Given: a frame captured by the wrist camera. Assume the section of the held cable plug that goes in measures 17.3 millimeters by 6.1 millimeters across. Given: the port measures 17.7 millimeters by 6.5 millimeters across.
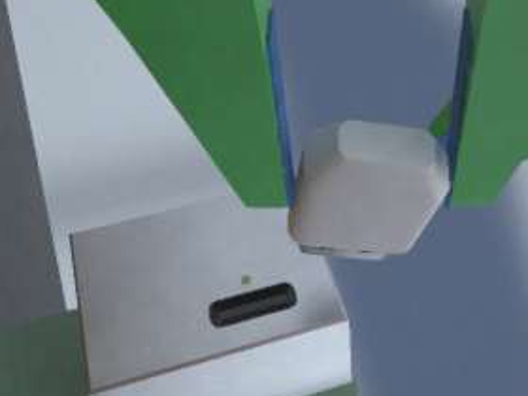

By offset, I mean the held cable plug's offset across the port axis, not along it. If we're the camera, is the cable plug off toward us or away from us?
away from us

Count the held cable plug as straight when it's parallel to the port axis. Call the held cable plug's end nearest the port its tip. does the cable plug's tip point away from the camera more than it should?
yes

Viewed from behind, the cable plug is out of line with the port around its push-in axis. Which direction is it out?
Clockwise

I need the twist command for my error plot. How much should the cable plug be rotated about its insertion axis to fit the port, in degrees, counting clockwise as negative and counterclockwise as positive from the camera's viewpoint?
17°

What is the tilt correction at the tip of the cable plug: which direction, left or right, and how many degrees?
Right, 10°

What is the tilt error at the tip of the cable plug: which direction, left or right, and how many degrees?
Left, 10°

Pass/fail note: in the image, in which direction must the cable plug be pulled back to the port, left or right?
Left

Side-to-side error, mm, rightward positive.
19.0 mm

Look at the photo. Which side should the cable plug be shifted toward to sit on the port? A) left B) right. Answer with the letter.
A
